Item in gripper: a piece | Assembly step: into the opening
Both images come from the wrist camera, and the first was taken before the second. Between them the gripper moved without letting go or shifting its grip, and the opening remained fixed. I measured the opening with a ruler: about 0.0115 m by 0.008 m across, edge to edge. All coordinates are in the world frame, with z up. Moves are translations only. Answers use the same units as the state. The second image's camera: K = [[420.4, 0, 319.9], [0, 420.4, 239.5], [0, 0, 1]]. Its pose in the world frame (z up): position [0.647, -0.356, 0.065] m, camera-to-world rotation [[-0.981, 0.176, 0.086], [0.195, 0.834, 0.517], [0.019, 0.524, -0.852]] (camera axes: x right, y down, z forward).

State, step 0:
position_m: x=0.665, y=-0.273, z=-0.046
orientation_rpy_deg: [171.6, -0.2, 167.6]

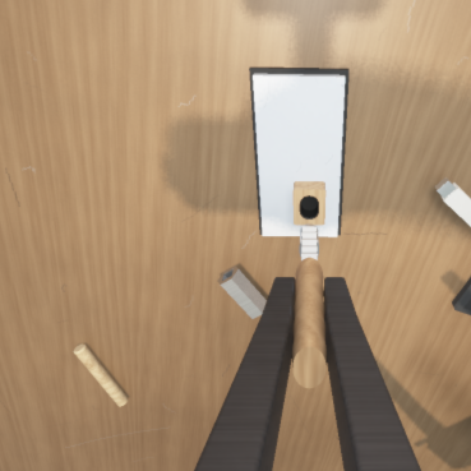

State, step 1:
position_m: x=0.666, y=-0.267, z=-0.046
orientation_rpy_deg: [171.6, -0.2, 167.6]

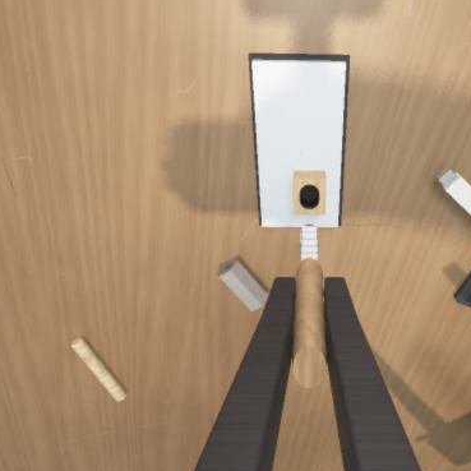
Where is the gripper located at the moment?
x=0.666, y=-0.267, z=-0.046
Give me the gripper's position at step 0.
x=0.665, y=-0.273, z=-0.046
